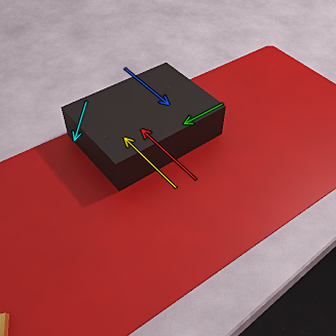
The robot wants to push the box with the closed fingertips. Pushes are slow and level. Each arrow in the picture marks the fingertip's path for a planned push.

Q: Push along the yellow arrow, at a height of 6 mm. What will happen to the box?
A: It slides, and turns clockwise by about 35° (seen from above).
